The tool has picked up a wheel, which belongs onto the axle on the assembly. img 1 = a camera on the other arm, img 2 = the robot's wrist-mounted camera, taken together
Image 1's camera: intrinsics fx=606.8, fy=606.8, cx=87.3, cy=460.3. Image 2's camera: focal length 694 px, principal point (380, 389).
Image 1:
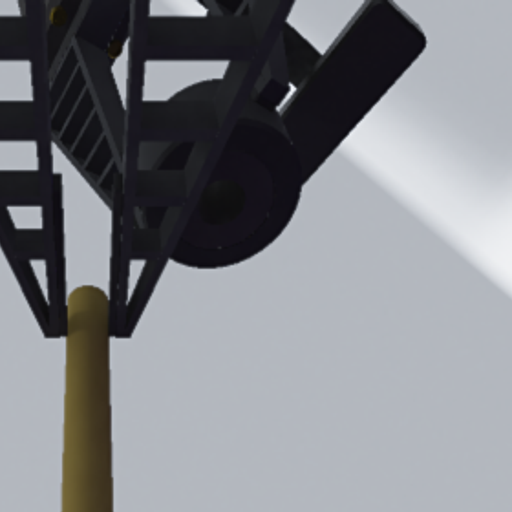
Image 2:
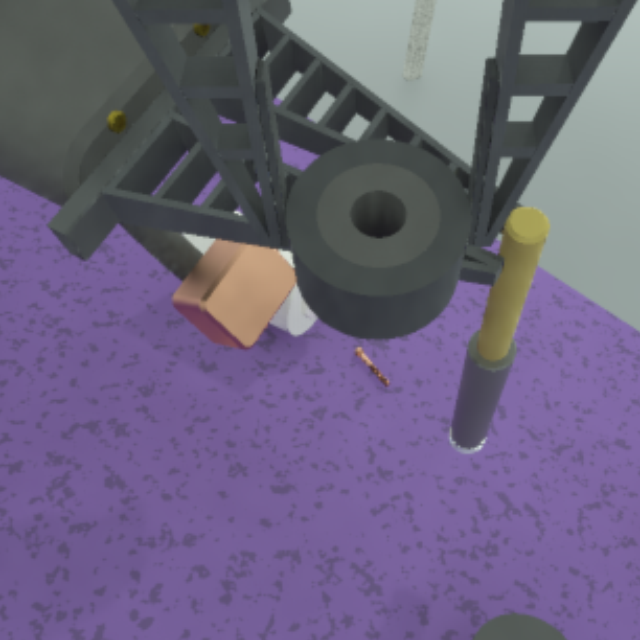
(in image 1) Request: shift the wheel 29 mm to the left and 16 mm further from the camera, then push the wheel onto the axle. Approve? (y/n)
No. Tilt the wheel's back end 3 degrees nearer to the camera, pivoting on its leading end. Then make that move, and push it straight on.
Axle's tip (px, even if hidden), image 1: (87, 298)
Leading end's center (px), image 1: (220, 203)
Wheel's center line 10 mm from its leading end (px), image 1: (213, 177)
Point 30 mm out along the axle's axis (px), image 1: (88, 217)
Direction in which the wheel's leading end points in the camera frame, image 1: [0.02, 0.80, -0.60]
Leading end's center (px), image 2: (376, 267)
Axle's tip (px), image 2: (528, 222)
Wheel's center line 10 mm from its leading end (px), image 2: (377, 238)
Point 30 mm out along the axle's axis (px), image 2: (559, 114)
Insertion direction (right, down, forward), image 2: [0.03, 0.37, 0.93]
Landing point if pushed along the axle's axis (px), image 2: (377, 279)
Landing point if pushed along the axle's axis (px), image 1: (223, 216)
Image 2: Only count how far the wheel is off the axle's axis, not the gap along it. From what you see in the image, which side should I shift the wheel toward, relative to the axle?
The right
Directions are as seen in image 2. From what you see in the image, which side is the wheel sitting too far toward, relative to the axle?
The left
